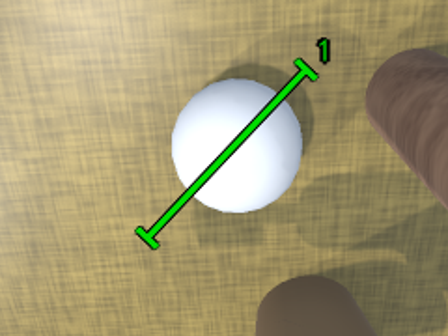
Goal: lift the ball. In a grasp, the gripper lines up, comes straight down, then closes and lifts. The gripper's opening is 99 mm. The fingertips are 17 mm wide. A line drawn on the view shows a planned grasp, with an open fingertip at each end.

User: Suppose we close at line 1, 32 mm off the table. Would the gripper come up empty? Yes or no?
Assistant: No
